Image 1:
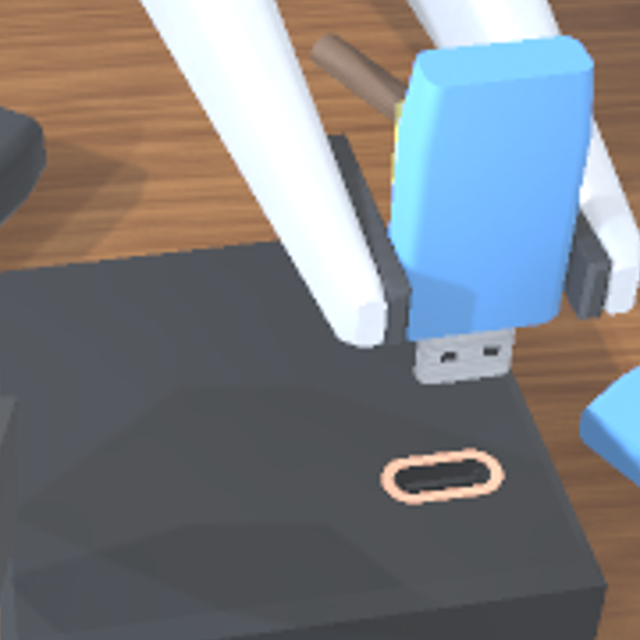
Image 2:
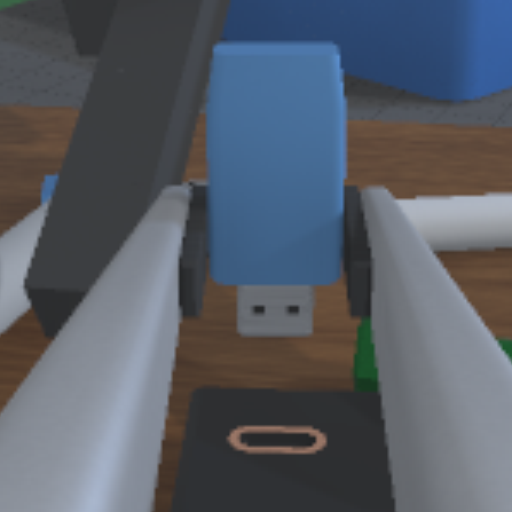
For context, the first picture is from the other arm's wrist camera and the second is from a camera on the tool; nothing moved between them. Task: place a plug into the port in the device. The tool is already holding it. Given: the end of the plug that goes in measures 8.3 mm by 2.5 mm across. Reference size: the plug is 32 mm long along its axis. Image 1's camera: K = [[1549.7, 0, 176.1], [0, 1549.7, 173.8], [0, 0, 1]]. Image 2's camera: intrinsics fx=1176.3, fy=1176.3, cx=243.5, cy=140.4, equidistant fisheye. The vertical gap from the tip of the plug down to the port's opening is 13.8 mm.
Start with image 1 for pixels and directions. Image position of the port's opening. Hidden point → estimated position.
(442, 476)
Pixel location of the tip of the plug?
(461, 371)
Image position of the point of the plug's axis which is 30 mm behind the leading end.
(501, 82)
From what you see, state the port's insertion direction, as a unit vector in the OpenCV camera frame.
[0.03, 0.79, 0.61]
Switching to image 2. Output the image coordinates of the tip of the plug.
(275, 332)
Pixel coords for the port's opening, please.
(277, 439)
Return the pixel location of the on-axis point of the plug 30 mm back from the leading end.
(276, 67)
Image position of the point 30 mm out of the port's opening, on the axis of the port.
(282, 197)
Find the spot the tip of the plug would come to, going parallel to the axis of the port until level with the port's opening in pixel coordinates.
(273, 436)
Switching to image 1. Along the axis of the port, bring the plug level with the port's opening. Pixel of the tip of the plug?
(449, 480)
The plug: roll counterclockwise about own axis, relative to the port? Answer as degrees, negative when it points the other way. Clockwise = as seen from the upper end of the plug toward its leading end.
2
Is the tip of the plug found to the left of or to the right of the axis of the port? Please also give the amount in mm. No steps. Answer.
right, 1 mm
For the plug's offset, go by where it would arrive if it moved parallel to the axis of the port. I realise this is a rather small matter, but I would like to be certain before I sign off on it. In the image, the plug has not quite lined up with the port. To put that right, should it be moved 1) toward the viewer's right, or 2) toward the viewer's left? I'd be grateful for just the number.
2
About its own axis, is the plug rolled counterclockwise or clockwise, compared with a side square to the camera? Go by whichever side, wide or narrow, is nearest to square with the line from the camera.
counterclockwise
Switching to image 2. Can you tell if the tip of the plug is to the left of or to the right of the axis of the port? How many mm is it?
0 mm
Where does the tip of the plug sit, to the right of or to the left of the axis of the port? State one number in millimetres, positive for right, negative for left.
0
